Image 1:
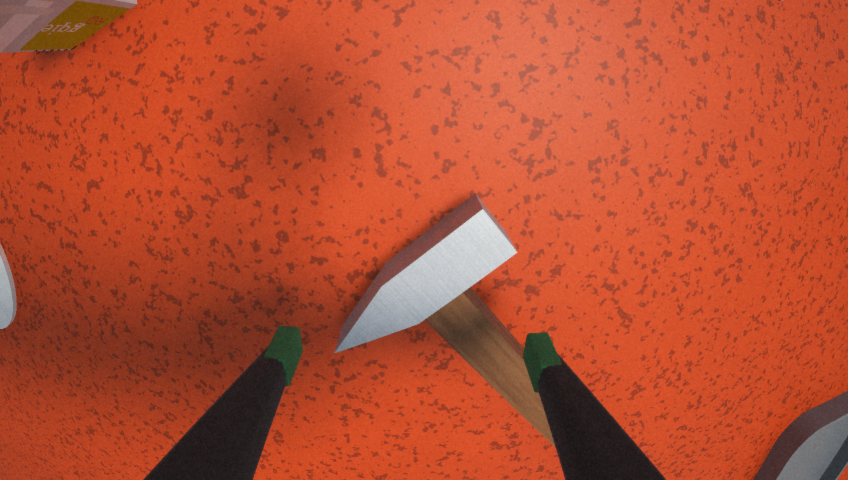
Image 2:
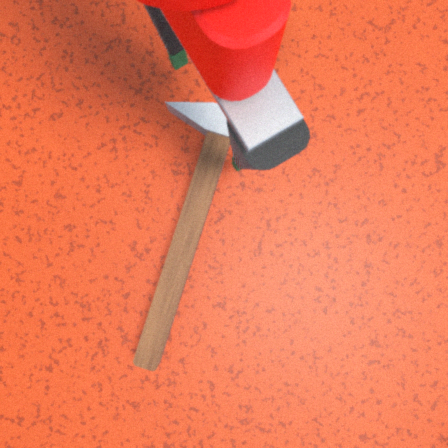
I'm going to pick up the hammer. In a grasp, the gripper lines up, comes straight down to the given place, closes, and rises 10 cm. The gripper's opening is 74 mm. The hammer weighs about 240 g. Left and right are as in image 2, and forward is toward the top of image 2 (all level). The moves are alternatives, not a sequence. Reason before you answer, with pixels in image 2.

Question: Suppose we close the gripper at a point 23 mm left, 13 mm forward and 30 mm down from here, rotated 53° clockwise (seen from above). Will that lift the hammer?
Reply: Open fingertips: [163, 154] and [199, 65]
Their height above the table: 13 mm
Way in: clear.
The fingers overlap it by 8 mm from their tips.
Width at the pads: 9 mm
Once gripped, the pads press on it about 15° from head-on.
Weight: about 240 g
Center of mass: [221, 141], 38 mm horizontally from the middle of where it's gripped
The pads can hold that.
Answer: Yes

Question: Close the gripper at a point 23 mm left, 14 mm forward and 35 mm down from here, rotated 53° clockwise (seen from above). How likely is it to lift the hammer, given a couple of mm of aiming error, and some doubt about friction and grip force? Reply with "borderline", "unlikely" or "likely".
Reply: Open fingertips: [163, 154] and [199, 67]
Their height above the table: 8 mm
Way in: clear.
The fingers overlap it by 12 mm from their tips.
Width at the pads: 8 mm
Once gripped, the pads press on it about 15° from head-on.
Weight: about 240 g
Center of mass: [221, 141], 39 mm horizontally from the middle of where it's gripped
The pads can hold that.
Answer: likely

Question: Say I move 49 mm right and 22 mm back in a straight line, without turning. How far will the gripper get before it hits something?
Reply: Path of the gripper's tip: [209, 112] to [281, 144]
Height above the table: 43 mm to 43 mm
Nothing is in the way.
Answer: All the way

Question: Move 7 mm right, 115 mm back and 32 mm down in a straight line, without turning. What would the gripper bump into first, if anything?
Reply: Path of the gripper's tip: [209, 112] to [220, 277]
Height above the table: 43 mm to 11 mm
After 102 mm, a finger hits the hammer at [183, 208].
Answer: The hammer

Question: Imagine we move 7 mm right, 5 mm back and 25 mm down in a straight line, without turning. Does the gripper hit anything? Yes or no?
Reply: Path of the gripper's tip: [209, 112] to [221, 130]
Height above the table: 43 mm to 18 mm
Nothing is in the way.
Answer: No
